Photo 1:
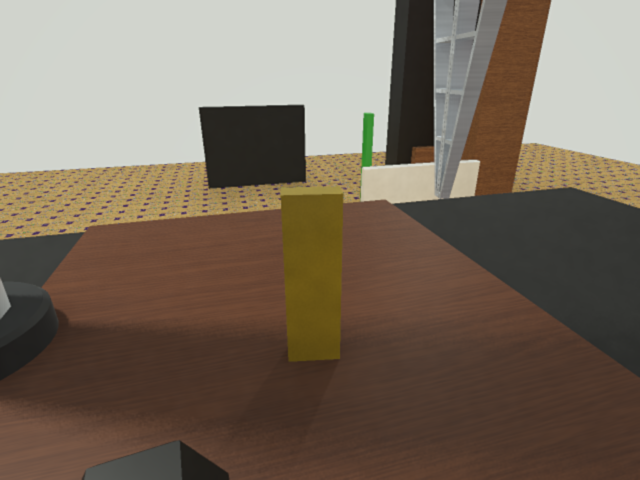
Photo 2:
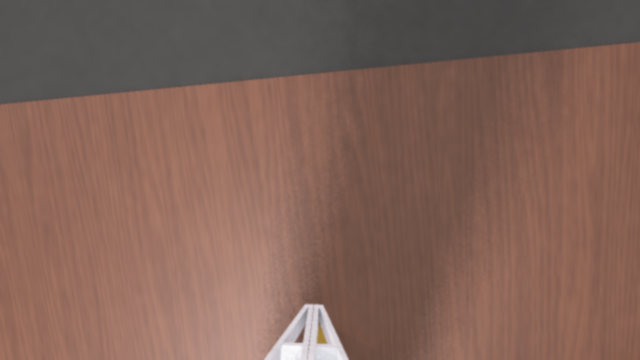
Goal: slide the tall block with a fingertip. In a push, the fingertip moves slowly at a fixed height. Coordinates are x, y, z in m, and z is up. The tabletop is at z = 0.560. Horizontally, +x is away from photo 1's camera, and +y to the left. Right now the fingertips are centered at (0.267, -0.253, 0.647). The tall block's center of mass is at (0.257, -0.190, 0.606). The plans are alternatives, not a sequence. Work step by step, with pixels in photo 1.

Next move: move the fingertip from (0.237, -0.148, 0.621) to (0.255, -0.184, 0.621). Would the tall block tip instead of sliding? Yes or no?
Center of mass: (312, 279)
Path: (216, 273) to (299, 255)
The push is 0.061 m up, and the edge of the base is 0.013 m past the center of mass.
Tipping takes table friction over about 0.2, and most tables have more.
Answer: Yes

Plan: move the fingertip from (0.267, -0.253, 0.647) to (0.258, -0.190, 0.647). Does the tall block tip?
Center of mass: (312, 279)
Path: (441, 196) to (311, 203)
The push is 0.087 m up, and the edge of the base is 0.014 m past the center of mass.
Tipping takes table friction over about 0.2, and most tables have more.
Answer: Yes.
